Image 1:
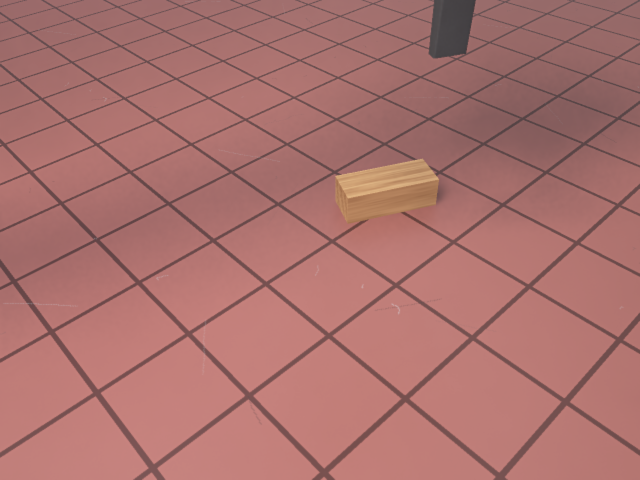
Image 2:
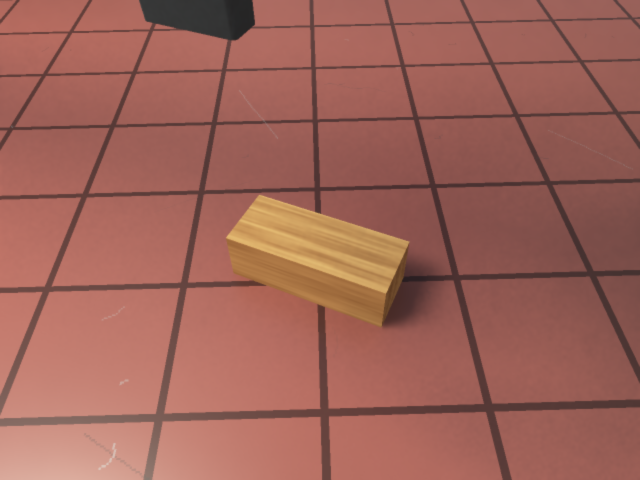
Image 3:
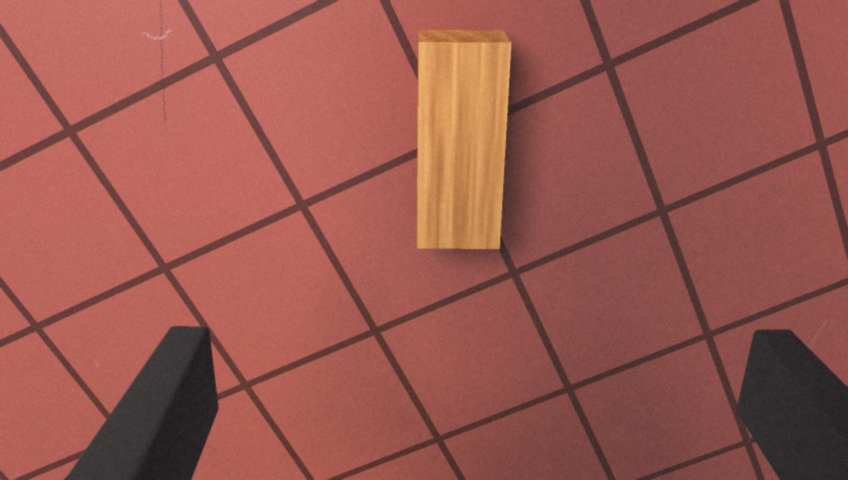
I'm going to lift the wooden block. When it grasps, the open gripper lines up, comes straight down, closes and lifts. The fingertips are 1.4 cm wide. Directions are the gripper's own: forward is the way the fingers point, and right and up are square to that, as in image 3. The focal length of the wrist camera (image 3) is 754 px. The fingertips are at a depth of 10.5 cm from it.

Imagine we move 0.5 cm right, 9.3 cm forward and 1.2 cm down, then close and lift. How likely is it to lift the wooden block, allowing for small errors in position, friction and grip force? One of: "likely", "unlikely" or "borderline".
likely
